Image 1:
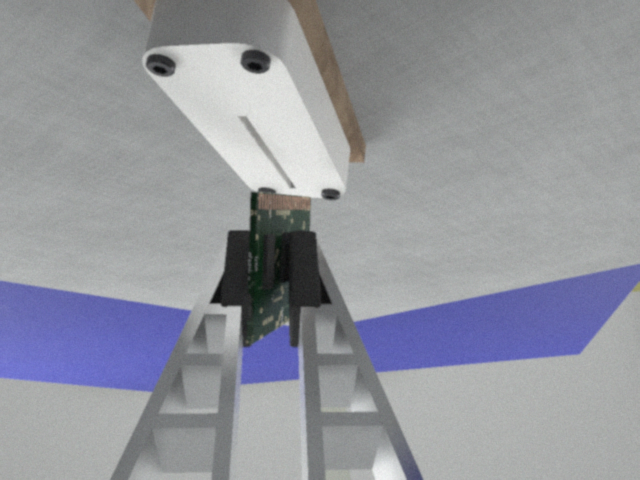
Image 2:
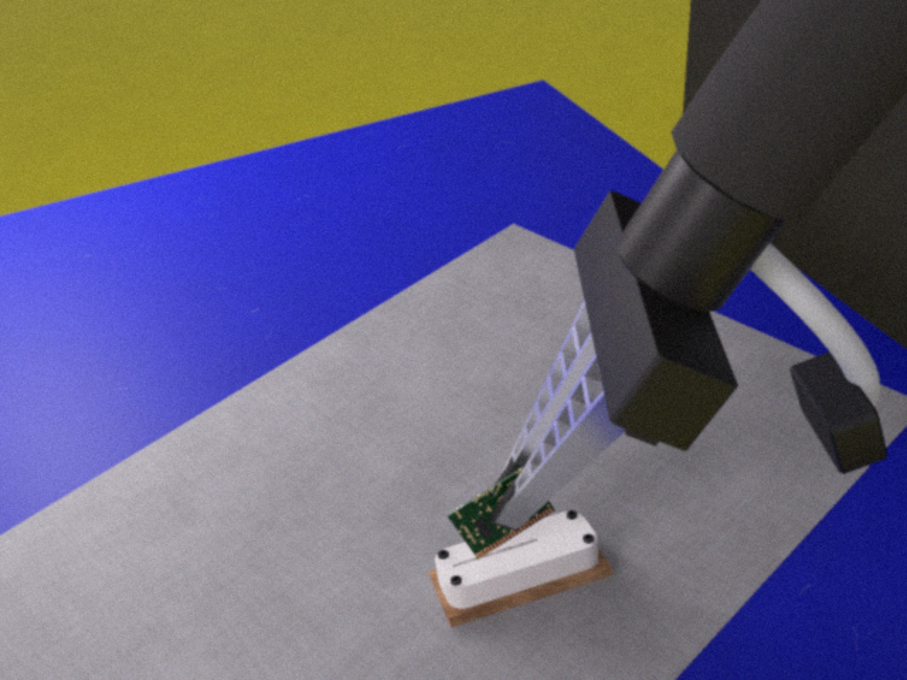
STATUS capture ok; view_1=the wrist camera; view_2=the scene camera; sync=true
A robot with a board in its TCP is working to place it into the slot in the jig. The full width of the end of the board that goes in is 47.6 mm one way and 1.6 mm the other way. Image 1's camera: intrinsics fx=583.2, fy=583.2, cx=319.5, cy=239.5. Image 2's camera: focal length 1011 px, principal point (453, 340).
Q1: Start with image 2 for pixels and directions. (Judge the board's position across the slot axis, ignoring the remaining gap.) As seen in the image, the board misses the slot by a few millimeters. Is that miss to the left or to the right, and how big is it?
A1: To the right, 12 mm
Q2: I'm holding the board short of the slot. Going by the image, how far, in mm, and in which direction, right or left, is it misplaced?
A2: 12 mm, right
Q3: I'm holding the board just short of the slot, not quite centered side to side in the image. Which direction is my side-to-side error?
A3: Rightward.
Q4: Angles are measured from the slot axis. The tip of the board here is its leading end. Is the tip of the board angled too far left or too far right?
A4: Too far right
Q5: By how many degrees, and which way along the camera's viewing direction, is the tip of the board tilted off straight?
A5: 5° away from the camera
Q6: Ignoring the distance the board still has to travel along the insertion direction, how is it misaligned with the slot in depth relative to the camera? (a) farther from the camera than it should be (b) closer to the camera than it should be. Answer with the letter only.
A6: b
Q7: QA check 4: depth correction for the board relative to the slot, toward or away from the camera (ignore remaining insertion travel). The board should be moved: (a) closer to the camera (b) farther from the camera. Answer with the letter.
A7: b
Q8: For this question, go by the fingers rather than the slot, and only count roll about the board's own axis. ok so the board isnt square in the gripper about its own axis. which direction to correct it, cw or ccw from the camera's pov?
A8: cw
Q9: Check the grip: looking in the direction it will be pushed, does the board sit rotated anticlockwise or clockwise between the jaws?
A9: It sits rotated anticlockwise between the jaws.
